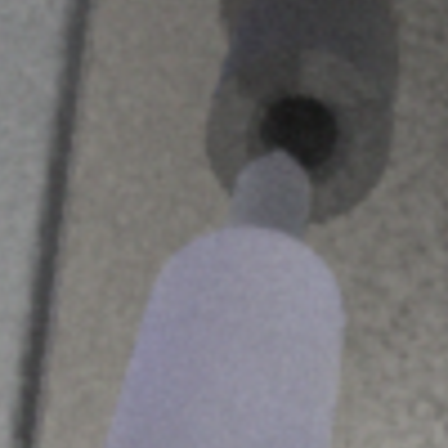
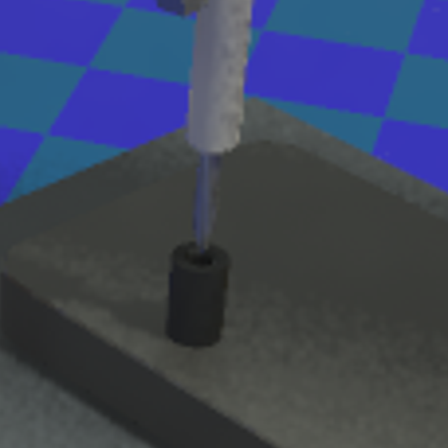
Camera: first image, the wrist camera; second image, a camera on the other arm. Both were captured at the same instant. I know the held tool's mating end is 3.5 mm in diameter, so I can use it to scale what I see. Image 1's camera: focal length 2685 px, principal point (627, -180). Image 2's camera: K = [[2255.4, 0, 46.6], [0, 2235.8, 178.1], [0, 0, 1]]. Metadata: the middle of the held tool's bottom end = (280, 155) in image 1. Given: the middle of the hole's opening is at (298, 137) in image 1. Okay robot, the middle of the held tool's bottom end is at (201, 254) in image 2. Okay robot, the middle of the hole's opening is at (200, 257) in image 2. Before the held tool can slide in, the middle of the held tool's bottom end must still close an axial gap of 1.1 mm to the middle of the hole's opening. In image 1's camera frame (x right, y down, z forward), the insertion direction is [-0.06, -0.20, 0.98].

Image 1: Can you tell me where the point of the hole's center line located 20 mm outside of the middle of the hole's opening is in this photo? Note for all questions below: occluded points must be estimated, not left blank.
(268, 295)
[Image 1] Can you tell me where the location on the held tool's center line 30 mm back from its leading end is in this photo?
(224, 423)
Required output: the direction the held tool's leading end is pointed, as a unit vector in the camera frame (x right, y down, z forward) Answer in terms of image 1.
[-0.06, -0.20, 0.98]
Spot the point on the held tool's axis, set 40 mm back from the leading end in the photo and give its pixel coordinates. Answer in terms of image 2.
(223, 17)
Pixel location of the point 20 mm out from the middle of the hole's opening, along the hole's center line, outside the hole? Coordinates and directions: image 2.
(211, 143)
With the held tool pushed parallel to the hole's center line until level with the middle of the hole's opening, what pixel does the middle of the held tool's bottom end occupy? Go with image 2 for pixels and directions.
(200, 260)
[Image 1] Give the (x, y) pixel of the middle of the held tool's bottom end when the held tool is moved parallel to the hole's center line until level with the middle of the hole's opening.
(282, 147)
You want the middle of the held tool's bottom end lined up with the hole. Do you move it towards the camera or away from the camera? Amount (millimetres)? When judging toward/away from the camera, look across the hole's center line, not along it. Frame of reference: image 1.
Towards, 0.7 mm
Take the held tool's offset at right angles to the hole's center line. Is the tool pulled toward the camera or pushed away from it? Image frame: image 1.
pushed
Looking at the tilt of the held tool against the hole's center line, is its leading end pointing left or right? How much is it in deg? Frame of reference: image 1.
0 degrees
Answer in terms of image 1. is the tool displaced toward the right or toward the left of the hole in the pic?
toward the left
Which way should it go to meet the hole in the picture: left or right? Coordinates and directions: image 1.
Right
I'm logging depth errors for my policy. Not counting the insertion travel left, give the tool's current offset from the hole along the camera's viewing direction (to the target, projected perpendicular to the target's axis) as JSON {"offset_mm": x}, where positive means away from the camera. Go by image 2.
{"offset_mm": -1.0}
